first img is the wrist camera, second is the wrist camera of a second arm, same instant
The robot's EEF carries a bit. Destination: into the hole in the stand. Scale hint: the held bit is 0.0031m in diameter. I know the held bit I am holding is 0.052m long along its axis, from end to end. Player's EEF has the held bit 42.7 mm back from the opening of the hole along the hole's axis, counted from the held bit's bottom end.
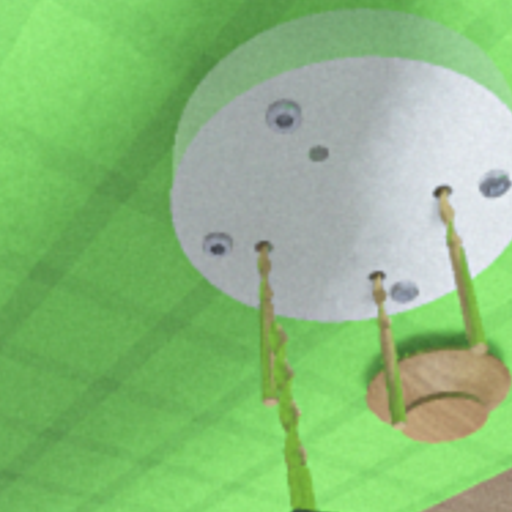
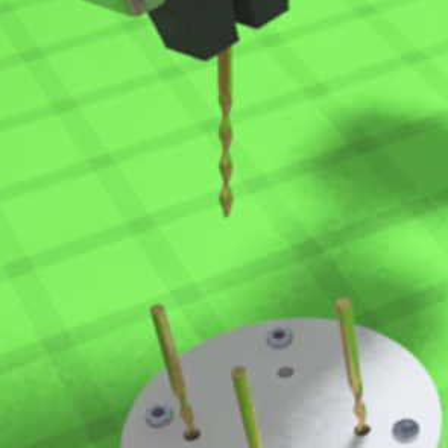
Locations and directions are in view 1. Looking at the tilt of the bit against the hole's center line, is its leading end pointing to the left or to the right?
left

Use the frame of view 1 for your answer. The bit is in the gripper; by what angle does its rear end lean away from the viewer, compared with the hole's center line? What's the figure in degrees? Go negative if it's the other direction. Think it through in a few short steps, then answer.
If it were straight, the bit would be seen about 53° from end-on
It's seen about 40° from end-on
Its rear end leans 53 - 40 = 13° toward the viewer, so its leading end points away from the viewer
Final answer: -13

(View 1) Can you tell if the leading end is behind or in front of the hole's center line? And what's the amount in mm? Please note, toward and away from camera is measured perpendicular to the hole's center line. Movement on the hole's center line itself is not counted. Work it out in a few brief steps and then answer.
View 1: leading end at (277, 328), hole at (318, 154)
View 2: leading end at (225, 214), hole at (285, 372)
Let g be the gap along the axis, d the offset away from view 1's camera, and s the offset to the right in view 1
s ≈ -9.3 mm
In view 1 it looks 25.1 mm out along the axis: 0.66 g + 0.75 d + 0.03 s = 25.1
In view 2 it looks 36.4 mm out along the axis: 0.72 g - 0.59 d - 0.36 s = 36.4
Solving: g = 42.8 mm, d = -3.8 mm
Final answer: 3.8 mm in front

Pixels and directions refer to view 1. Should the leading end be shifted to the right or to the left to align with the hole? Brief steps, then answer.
Leading end at (277, 328), hole at (318, 154)
Gap along the axis ≈ 42.7 mm
Pushed straight in, it lands at (267, 143)
Its miss has a component of 49.8 px to the left
Scale that way ≈ 5.37 px/mm
Offset = 49.8 / 5.37 = 9.3 mm
Final answer: right
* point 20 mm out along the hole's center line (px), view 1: (326, 231)
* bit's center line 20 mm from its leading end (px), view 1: (291, 423)
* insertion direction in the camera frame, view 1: [-0.05, -0.81, 0.58]
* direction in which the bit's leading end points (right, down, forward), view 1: [-0.11, -0.65, 0.75]
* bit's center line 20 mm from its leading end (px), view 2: (225, 129)
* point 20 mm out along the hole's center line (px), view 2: (273, 309)
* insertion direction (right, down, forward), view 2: [0.03, 0.71, 0.71]
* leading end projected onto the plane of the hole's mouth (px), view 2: (256, 355)

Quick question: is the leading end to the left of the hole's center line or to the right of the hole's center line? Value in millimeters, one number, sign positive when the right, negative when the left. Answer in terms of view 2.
-5.9

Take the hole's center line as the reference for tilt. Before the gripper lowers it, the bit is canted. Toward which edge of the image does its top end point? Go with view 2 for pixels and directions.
Right

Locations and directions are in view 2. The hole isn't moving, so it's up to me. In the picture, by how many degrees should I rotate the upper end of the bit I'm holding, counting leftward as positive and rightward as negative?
10°
